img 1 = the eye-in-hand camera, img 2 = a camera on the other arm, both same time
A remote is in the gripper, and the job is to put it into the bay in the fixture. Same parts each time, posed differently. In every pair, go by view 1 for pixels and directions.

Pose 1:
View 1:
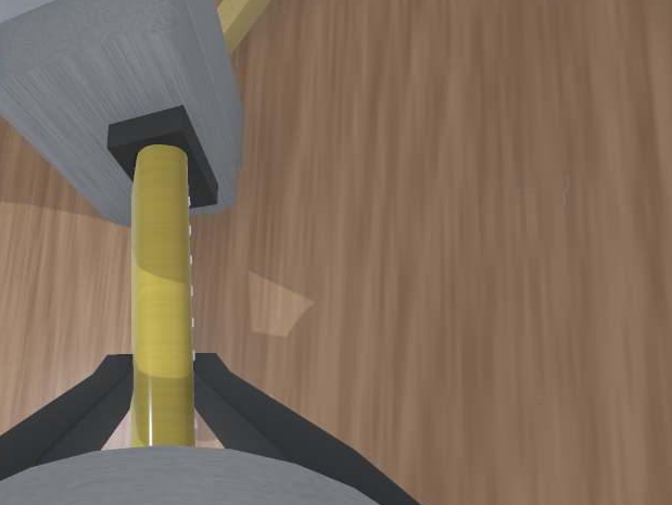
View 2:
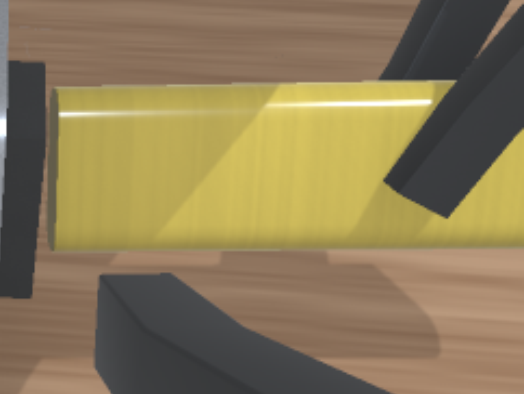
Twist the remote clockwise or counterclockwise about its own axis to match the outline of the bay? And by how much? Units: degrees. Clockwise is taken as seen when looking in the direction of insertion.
Counterclockwise, 31°
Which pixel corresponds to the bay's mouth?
(167, 178)
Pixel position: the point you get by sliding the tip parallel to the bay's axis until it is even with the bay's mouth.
(157, 171)
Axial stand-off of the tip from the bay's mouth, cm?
0.3 cm

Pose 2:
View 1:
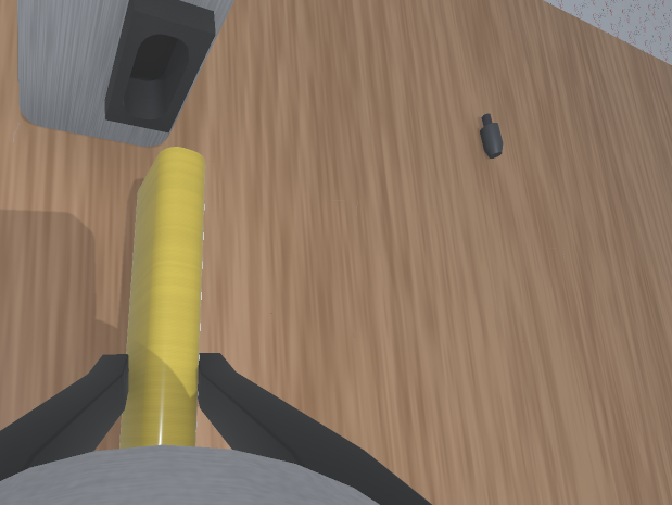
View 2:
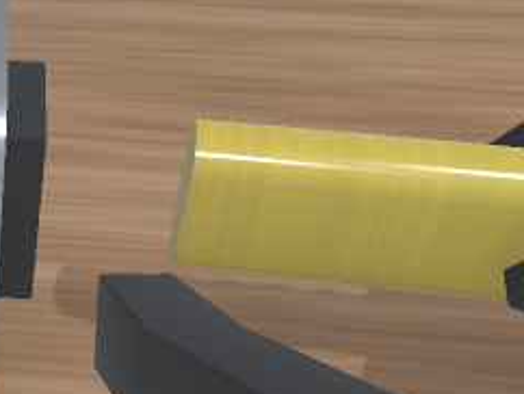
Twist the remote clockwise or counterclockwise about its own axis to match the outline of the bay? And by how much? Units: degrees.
Counterclockwise, 3°
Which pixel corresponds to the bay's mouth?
(154, 82)
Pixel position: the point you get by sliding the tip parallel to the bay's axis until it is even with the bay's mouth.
(165, 102)
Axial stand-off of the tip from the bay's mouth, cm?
3.7 cm

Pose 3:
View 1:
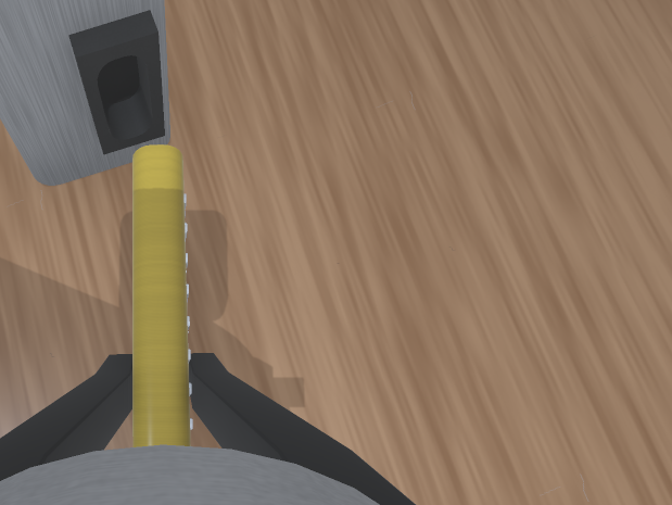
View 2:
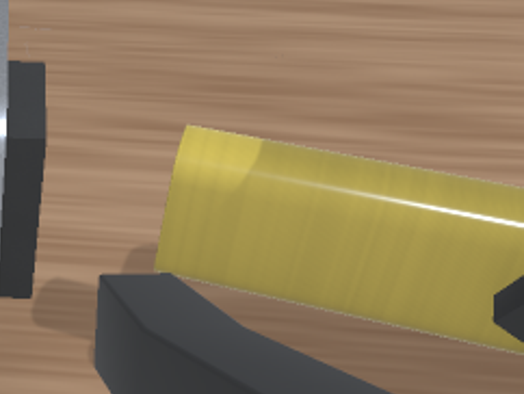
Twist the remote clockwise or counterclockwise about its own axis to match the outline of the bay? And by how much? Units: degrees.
Counterclockwise, 3°
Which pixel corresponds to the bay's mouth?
(127, 102)
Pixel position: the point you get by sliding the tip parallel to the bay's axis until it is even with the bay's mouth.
(135, 112)
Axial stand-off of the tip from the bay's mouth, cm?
3.3 cm

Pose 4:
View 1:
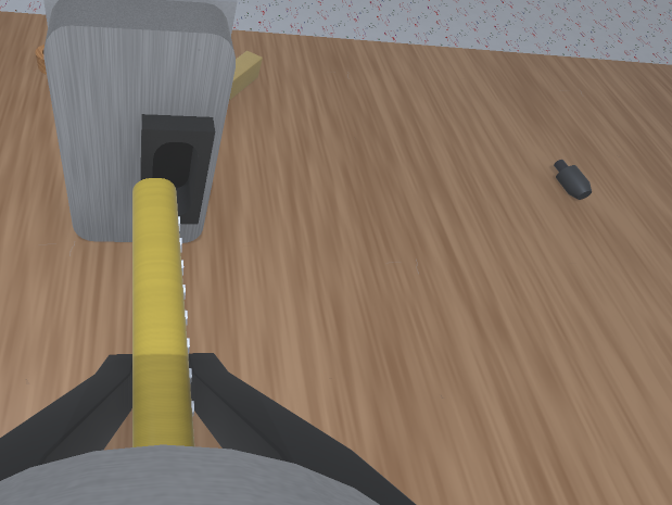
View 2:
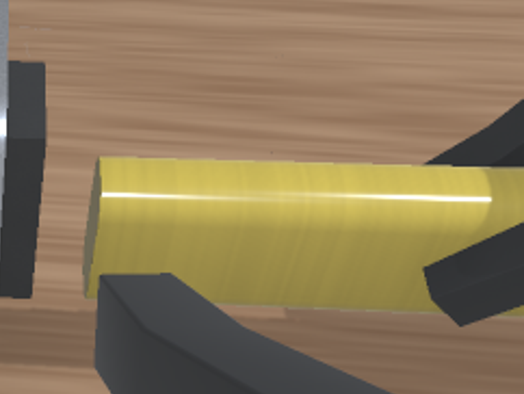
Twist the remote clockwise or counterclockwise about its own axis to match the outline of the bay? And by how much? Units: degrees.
Clockwise, 4°
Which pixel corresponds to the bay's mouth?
(173, 182)
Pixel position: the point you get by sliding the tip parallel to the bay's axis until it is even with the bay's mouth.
(154, 194)
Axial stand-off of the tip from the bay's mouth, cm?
1.3 cm

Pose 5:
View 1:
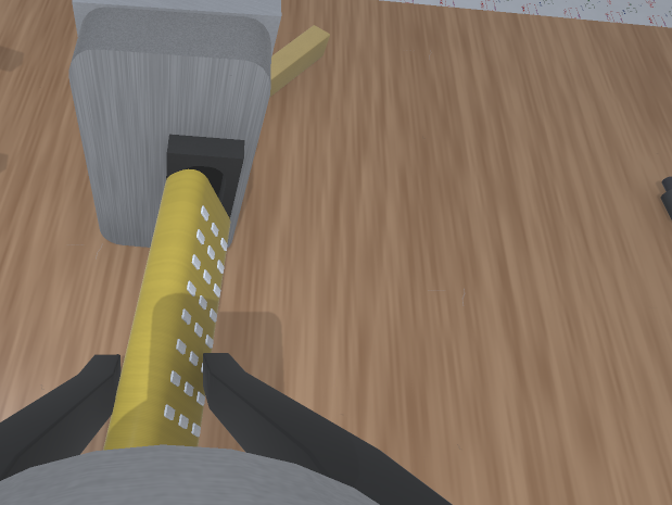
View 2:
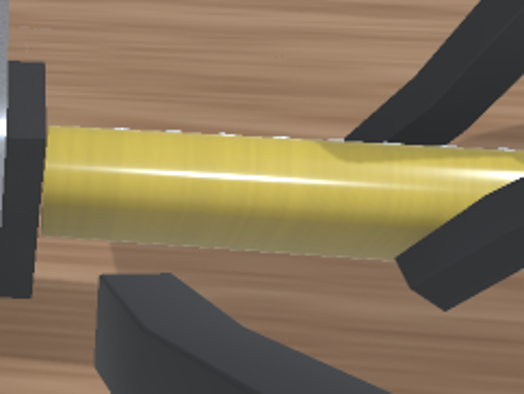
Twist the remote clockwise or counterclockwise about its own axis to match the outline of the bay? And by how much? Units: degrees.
Clockwise, 31°
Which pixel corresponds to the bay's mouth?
(199, 202)
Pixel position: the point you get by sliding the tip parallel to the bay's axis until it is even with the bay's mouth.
(199, 202)
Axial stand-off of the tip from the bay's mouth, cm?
0.2 cm

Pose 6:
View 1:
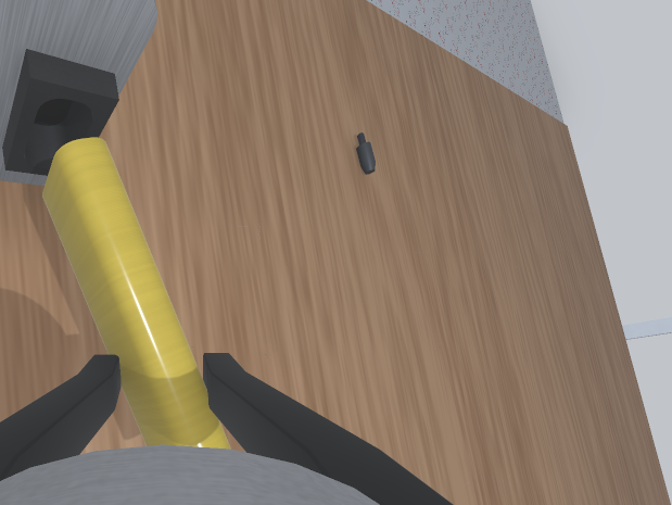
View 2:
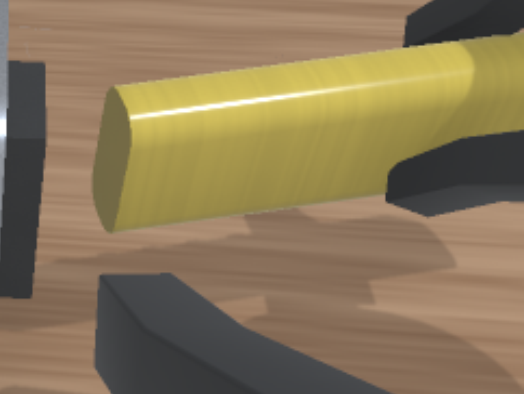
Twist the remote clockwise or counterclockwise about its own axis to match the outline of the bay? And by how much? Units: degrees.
Clockwise, 4°
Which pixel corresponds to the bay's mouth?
(57, 138)
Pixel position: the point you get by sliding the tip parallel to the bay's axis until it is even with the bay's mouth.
(65, 129)
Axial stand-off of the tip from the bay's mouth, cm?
1.7 cm
